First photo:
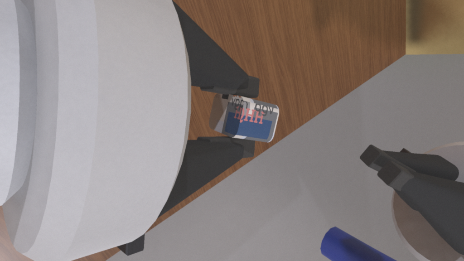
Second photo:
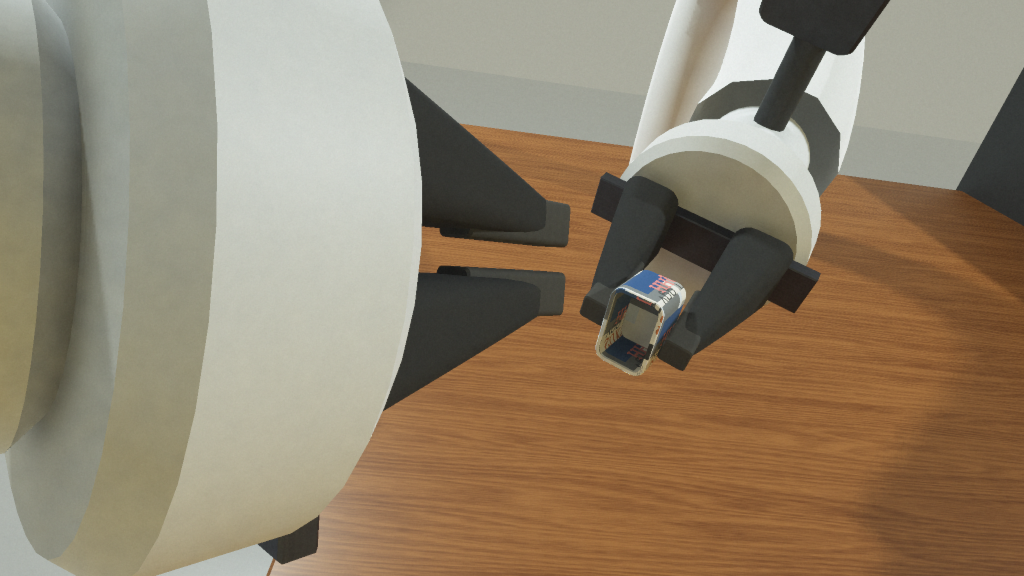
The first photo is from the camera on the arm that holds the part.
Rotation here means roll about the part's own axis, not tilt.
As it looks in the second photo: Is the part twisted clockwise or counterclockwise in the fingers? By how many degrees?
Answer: 7 degrees counterclockwise
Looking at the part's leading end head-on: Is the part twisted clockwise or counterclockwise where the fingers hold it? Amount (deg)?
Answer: 7 degrees counterclockwise
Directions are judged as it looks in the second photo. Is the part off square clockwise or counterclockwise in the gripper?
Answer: Counterclockwise
